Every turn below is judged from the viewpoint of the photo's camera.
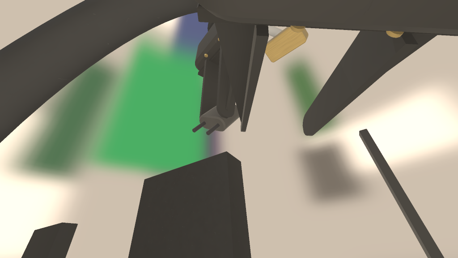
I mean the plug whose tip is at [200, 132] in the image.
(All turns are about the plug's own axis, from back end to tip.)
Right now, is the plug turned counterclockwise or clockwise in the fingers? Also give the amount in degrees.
clockwise, 31°
